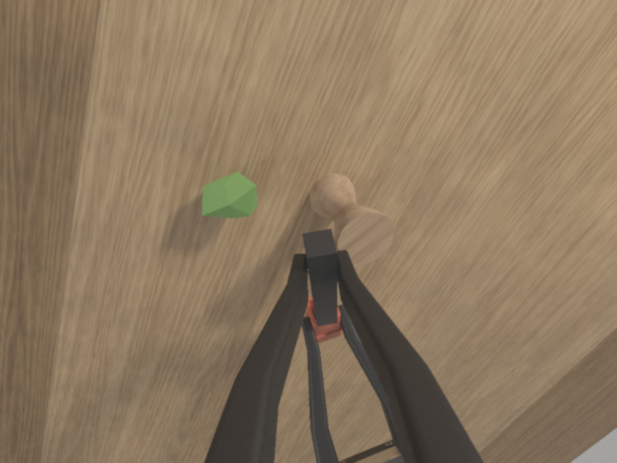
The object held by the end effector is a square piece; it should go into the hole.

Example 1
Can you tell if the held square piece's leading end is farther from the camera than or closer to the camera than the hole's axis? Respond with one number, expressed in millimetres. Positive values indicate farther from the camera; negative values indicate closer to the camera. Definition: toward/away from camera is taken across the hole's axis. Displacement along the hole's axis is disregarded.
-5.9
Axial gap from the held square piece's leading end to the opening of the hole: 0.2 mm

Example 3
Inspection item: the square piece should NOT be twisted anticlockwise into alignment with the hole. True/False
False

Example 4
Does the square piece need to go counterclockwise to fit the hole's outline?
Yes

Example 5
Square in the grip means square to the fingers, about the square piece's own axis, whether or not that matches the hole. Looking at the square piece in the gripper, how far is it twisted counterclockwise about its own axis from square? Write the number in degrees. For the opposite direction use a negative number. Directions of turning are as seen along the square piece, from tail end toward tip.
+6
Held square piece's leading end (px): (325, 315)
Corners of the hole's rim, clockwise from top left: (308, 300), (328, 293), (335, 312), (315, 319)
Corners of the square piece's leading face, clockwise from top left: (313, 307), (333, 304), (337, 323), (316, 326)
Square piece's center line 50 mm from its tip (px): (322, 276)
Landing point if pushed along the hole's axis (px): (325, 315)
